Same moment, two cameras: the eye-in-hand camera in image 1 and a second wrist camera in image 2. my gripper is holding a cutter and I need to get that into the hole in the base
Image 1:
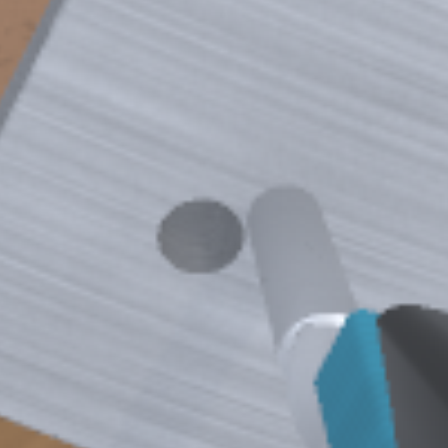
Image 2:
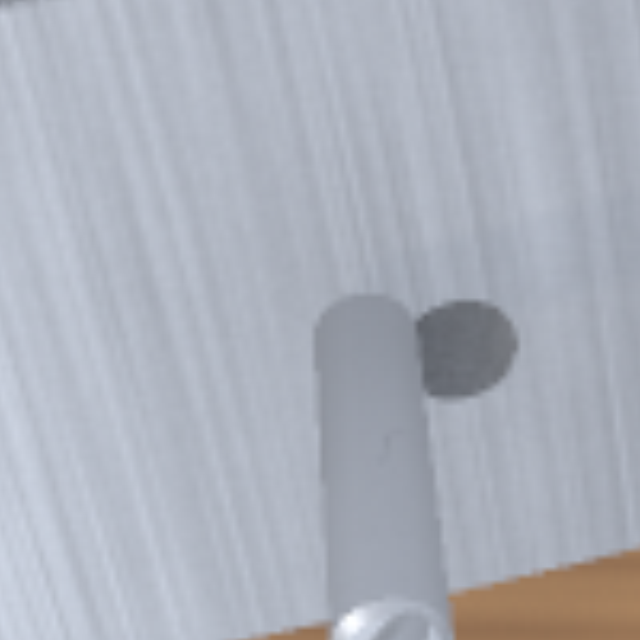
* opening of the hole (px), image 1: (200, 237)
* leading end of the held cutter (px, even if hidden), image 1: (283, 216)
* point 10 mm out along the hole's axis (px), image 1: (203, 282)
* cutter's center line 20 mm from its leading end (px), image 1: (307, 296)
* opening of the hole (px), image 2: (460, 350)
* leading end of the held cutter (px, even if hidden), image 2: (364, 330)
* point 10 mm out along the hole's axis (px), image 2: (485, 431)
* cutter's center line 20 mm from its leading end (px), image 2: (381, 515)
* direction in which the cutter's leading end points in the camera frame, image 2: [0.10, -0.49, 0.87]
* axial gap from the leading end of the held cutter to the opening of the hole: 3.0 mm
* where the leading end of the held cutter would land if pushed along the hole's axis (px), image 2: (358, 307)
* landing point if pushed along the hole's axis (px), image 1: (281, 204)
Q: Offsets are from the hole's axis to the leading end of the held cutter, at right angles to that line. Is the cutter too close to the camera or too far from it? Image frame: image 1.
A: Too close
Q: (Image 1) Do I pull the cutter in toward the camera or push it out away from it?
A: Push it out away from the camera, 2.6 mm.
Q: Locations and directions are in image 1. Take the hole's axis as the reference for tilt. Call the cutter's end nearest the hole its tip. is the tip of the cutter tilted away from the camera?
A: yes
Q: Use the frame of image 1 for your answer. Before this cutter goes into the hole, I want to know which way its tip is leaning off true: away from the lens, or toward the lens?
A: Away from the lens
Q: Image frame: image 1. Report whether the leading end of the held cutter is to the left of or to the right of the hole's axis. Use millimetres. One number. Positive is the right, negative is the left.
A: 8.1
